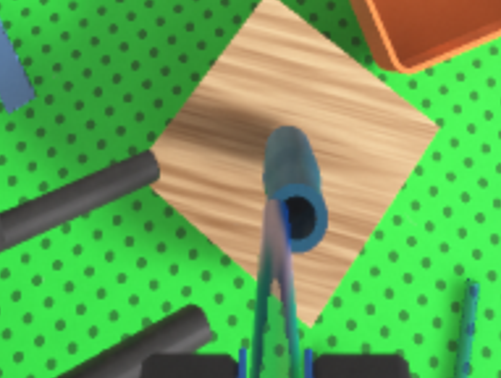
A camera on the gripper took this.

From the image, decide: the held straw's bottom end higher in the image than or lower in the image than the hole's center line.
higher
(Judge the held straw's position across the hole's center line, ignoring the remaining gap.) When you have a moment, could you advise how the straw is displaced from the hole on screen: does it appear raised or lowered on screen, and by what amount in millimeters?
Raised, 1.2 mm
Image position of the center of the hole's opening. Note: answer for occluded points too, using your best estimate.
(297, 217)
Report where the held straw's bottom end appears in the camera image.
(275, 213)
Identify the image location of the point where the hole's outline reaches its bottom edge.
(297, 240)
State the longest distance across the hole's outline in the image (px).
44 px
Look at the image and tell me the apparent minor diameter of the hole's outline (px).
39 px
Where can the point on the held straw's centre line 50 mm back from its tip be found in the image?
(275, 270)
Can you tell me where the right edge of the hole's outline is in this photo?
(316, 217)
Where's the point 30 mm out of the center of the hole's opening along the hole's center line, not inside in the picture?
(301, 248)
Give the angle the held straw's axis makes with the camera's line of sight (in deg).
11 degrees
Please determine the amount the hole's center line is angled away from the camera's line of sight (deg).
11 degrees
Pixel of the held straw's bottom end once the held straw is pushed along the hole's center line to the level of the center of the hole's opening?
(275, 212)
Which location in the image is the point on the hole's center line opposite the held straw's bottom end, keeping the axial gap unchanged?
(297, 218)
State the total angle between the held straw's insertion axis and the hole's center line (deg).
0 degrees
